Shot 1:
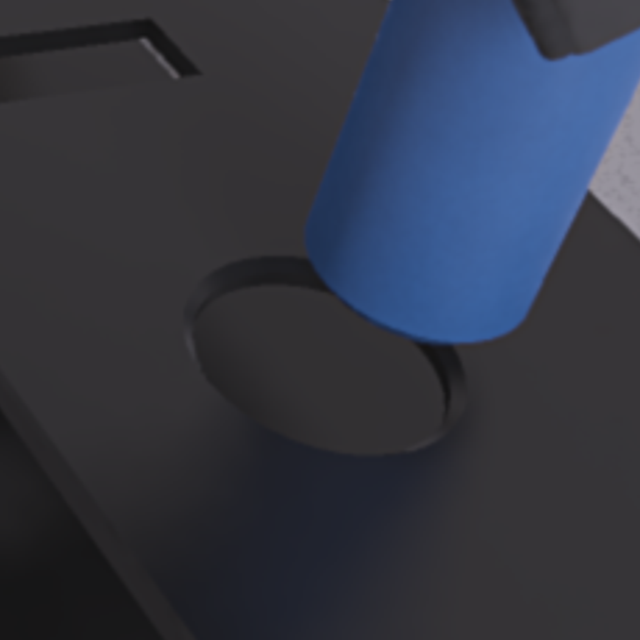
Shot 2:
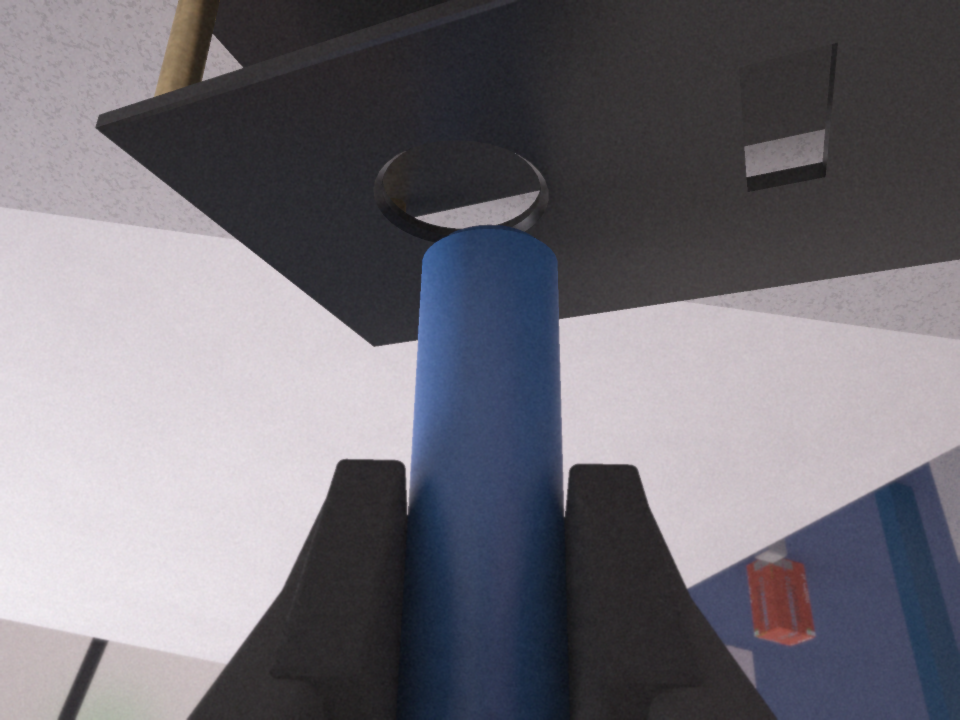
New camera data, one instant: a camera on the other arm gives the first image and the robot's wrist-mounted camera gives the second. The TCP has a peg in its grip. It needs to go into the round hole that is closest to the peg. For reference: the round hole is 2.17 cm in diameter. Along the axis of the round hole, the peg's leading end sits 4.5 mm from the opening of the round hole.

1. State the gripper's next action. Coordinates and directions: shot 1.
Move the peg 4.0 mm left and 6.9 mm towards the camera. Then guide it straight in.
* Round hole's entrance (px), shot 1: [326, 350]
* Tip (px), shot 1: [409, 281]
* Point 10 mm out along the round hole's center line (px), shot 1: [365, 254]
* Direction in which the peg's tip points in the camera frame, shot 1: [-0.23, 0.71, 0.67]
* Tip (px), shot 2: [490, 254]
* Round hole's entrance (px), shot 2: [461, 199]
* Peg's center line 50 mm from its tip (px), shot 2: [484, 629]
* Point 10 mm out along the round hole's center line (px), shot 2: [459, 262]
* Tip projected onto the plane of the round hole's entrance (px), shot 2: [490, 227]
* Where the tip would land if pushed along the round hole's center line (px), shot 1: [391, 322]
